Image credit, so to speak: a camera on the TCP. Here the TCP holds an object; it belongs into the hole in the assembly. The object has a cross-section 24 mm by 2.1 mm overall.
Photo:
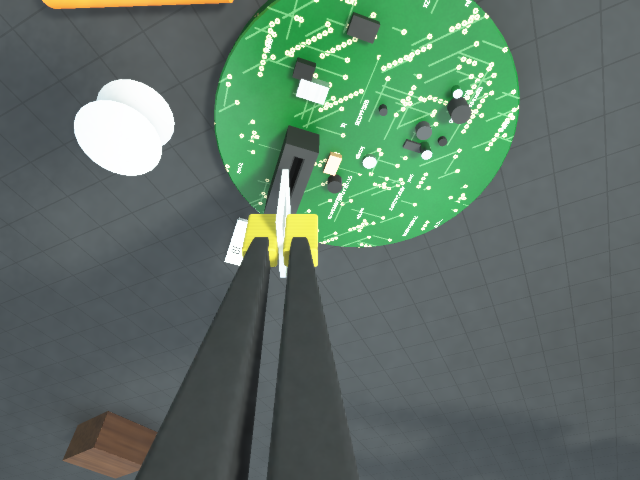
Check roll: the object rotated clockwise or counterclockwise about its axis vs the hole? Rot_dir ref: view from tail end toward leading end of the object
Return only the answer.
Counterclockwise

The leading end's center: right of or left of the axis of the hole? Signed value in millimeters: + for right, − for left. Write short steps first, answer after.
Leading end at (287, 196), hole at (289, 185)
Gap along the axis ≈ 4.7 mm
Pushed straight in, it lands at (287, 189)
Its miss has a component of 1.3 px left
Scale that way ≈ 2.57 px/mm
Offset = 1.3 / 2.57 = 0.5 mm
Final answer: -0.5

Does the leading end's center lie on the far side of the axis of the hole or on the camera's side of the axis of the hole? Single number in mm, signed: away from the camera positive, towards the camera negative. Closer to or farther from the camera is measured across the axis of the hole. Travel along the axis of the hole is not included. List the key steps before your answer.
Leading end at (287, 196), hole at (289, 185)
Gap along the axis ≈ 4.7 mm
Pushed straight in, it lands at (287, 189)
Its miss has a component of 4.2 px away from the camera
Scale that way ≈ 2.09 px/mm
Offset = 4.2 / 2.09 = 2.0 mm
Final answer: +2.0

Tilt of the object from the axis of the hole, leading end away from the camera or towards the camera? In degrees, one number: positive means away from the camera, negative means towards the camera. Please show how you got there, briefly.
If it were straight, the object would be seen about 37° from end-on
It's seen about 35° from end-on
Its tail end leans 37 - 35 = 2° towards the camera, so its leading end points away from the camera
Final answer: +2

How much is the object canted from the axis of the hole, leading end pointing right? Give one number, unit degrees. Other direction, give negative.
-1

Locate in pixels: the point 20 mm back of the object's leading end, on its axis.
(283, 229)

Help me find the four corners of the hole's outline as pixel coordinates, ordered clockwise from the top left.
(294, 157), (303, 160), (285, 210), (277, 208)

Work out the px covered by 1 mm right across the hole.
2.6

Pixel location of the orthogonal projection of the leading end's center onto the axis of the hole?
(288, 192)

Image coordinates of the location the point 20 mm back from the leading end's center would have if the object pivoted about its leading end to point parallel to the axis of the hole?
(282, 231)

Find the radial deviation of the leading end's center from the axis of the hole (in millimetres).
2.1
